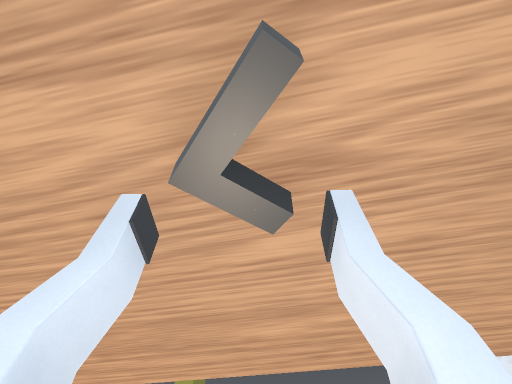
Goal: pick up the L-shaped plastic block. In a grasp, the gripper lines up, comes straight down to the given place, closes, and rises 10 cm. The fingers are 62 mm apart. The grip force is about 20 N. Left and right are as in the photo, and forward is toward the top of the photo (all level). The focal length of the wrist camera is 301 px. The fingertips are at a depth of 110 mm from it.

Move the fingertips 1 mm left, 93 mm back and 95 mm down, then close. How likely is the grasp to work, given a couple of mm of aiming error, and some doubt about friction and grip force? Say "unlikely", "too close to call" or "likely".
unlikely

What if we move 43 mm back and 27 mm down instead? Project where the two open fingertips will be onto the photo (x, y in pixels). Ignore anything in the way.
(184, 240) and (303, 239)

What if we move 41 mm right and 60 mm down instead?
(264, 137) and (384, 135)

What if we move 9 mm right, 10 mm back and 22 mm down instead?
(190, 199) and (331, 196)

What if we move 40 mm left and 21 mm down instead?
(73, 180) and (219, 177)
